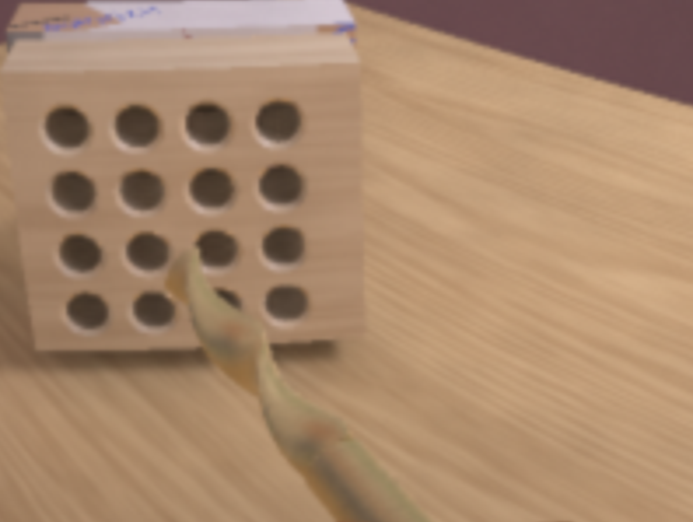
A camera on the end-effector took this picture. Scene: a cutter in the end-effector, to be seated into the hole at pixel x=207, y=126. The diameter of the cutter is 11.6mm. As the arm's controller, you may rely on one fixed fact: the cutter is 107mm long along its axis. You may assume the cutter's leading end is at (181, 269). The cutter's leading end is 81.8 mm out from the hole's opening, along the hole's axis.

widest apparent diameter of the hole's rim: 46 px
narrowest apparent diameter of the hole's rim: 42 px
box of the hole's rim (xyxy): [184, 105, 230, 147]
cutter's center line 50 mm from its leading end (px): (306, 429)
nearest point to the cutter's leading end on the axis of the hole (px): (219, 273)
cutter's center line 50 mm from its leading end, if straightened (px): (186, 417)
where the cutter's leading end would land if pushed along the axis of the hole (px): (180, 122)
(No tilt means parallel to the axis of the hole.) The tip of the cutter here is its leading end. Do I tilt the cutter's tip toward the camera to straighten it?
No.
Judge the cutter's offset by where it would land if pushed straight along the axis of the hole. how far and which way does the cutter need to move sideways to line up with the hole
7.4 mm right
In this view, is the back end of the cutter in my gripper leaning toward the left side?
No
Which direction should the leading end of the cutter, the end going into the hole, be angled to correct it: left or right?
right
